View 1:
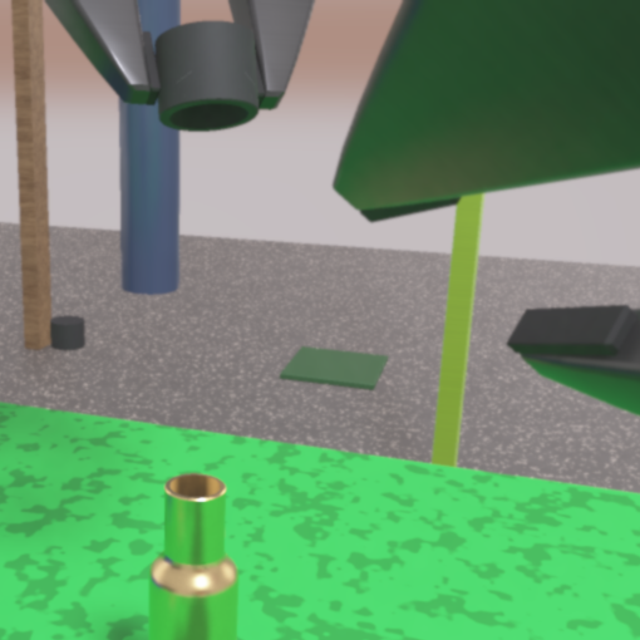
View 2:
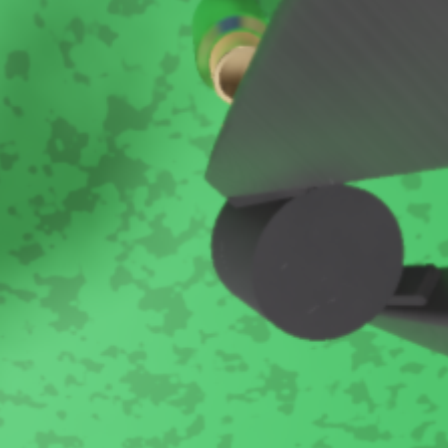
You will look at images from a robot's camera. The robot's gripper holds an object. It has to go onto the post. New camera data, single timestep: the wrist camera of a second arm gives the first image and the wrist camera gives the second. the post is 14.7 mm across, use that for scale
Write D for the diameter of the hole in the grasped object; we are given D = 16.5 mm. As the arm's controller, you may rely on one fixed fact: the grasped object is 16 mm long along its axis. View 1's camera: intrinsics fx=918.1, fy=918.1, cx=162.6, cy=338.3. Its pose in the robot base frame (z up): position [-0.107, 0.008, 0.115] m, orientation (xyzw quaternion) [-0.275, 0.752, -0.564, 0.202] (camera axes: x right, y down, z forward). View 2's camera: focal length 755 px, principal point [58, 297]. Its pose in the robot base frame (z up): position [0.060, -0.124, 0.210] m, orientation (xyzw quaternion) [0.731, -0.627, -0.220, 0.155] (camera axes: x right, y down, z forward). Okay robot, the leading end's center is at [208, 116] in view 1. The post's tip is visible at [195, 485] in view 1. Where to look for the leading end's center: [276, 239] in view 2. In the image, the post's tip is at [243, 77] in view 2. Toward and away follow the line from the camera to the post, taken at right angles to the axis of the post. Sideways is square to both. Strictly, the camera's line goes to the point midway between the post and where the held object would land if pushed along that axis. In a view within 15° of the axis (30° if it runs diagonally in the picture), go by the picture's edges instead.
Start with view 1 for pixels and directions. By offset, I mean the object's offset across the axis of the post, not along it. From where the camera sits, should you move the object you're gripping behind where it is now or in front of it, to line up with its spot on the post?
Behind
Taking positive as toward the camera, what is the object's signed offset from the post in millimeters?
+2.9 mm
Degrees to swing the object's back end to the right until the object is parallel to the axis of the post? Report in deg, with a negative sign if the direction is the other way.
+4
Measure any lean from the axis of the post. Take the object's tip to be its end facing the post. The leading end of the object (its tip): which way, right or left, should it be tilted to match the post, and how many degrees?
Left, 4°
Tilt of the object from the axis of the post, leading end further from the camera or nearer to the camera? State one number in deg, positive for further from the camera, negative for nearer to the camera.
-21
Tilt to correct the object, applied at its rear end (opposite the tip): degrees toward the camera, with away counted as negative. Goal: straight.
21°
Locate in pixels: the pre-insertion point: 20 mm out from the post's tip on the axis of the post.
[196, 407]
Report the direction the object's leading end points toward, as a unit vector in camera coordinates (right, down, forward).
[0.05, 1.00, -0.08]
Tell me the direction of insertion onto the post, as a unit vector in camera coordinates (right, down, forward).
[-0.01, 0.96, 0.28]
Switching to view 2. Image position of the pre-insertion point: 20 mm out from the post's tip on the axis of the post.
[251, 99]
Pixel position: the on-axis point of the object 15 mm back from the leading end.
[324, 263]
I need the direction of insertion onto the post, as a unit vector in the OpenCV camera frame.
[0.13, -0.50, 0.85]
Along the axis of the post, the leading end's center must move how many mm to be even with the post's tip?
85.7 mm
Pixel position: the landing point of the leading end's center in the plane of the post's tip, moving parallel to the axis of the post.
[235, 87]
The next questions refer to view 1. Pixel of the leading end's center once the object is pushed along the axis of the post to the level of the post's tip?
[201, 491]
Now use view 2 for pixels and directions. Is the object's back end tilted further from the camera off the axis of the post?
no
